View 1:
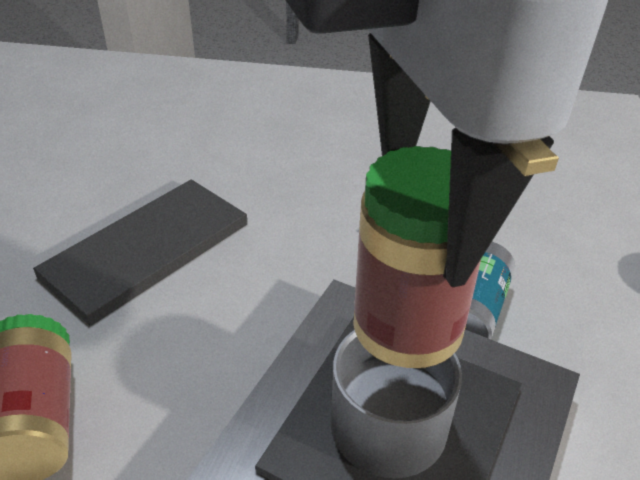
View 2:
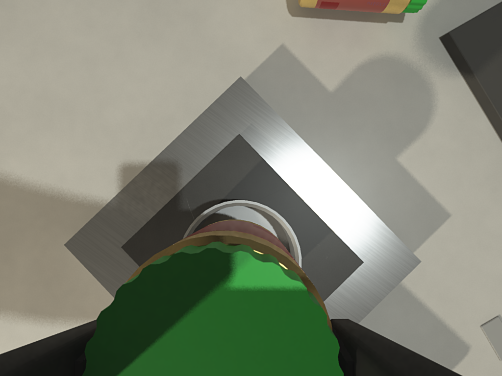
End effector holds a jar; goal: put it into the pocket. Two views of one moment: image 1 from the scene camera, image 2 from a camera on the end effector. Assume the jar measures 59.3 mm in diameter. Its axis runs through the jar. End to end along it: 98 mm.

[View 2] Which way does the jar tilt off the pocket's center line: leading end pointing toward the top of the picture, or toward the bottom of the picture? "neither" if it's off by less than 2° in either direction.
neither
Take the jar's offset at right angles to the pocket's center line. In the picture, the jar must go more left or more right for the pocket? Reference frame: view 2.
More right
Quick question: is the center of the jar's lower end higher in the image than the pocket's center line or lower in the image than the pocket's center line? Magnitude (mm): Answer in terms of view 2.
2 mm lower
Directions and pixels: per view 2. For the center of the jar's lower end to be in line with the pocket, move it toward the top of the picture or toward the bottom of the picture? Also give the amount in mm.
2 mm up
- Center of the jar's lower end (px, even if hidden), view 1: (407, 326)
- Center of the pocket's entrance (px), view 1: (397, 368)
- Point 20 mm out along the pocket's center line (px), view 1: (400, 346)
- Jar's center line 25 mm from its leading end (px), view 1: (412, 294)
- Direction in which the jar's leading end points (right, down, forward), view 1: [-0.01, 0.74, 0.67]
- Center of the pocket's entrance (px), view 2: (239, 261)
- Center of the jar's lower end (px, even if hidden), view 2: (234, 279)
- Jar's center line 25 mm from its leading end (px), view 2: (231, 292)
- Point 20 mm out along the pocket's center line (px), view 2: (238, 268)
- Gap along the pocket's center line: 38 mm
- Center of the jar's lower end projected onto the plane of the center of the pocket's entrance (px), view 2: (237, 264)
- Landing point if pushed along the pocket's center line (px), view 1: (401, 369)
